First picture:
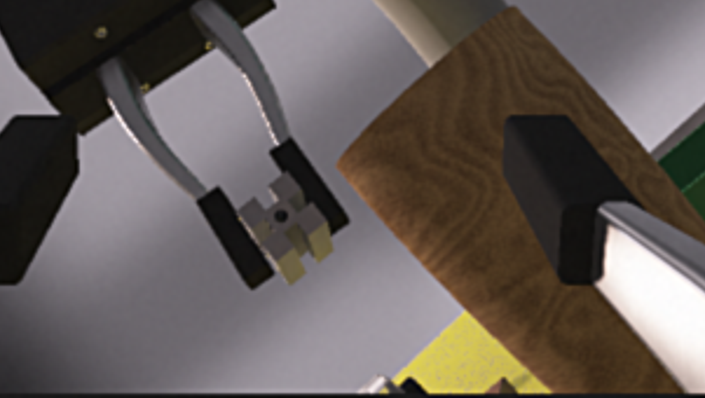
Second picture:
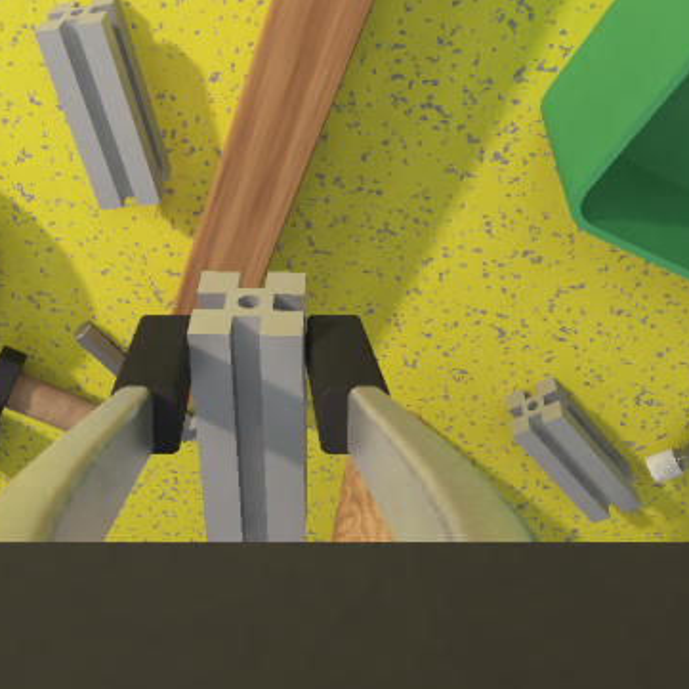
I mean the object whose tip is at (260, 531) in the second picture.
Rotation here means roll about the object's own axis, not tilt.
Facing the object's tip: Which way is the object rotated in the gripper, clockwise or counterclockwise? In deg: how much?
Counterclockwise, 4.8°

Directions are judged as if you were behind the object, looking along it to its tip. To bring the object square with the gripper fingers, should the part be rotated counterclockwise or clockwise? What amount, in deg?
Counterclockwise, 4.8°

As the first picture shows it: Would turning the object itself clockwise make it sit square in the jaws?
Yes
